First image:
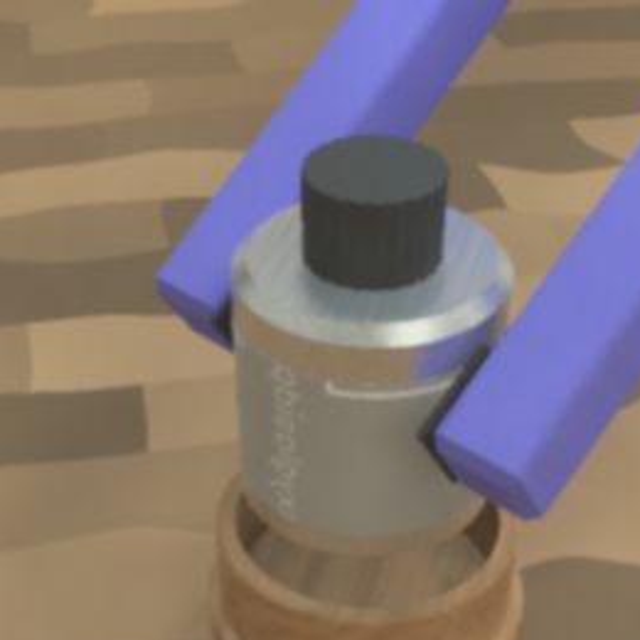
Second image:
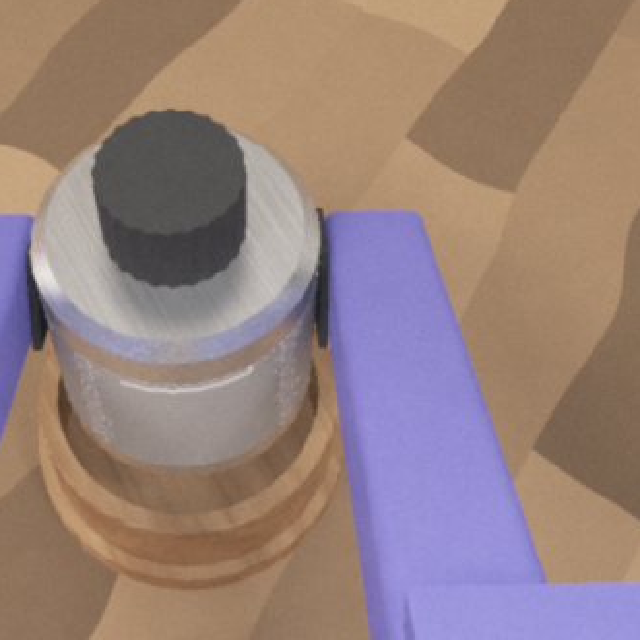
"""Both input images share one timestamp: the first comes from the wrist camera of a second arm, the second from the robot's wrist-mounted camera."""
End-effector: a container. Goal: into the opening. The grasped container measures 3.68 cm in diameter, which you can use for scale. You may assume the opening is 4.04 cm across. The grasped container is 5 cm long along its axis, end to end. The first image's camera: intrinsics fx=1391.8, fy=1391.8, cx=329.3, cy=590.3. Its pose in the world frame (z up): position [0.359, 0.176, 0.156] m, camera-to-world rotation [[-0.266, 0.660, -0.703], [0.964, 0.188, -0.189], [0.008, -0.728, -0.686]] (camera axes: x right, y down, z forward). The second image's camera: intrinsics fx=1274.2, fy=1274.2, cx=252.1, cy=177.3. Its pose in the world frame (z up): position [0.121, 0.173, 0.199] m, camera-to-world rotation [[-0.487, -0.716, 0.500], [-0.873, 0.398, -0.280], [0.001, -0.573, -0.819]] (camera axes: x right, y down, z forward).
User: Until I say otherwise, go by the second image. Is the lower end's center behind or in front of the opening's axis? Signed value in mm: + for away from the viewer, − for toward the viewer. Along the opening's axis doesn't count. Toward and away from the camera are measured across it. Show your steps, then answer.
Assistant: The second image: lower end at [188, 365], opening at [188, 387]
The first image: lower end at [365, 483], opening at [367, 516]
Let g be the gap along the axis, d the offset away from the second image's camera, and s the offset to the right in the second image
s ≈ 0.4 mm
In the second image it looks 3.2 mm out along the axis: 0.43 g + 0.9 d = 3.2
In the first image it looks 4.9 mm out along the axis: 0.76 g - 0.52 d + 0.38 s = 4.9
Solving: g = 6.5 mm, d = 0.4 mm
So: 0.4
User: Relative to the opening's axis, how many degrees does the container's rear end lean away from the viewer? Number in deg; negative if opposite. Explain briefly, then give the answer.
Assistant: If it were straight, the container would be seen about 27° from end-on
It's seen about 27° from end-on
Its rear end leans 27 - 27 = 0°
So: 0
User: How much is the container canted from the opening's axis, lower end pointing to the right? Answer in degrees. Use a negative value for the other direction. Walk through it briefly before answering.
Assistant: Lower end at [188, 365]
50 mm back along its center line: [169, 171]
If it were straight, that would be at [172, 174]
The difference has a component of 2.6 px to the left
At about 8.46 px/mm, that's 2.6 / 8.46 = 0.3 mm
Its rear end leans asin(0.3 / 50) = 0° that way
So: 0
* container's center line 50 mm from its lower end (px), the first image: [374, 171]
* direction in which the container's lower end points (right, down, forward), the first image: [-0.01, 0.72, 0.69]
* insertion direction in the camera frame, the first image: [-0.01, 0.73, 0.69]
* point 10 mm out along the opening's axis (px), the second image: [185, 358]
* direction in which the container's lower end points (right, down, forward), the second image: [0.01, 0.58, 0.81]
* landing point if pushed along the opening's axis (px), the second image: [190, 385]
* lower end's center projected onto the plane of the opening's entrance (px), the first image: [364, 516]
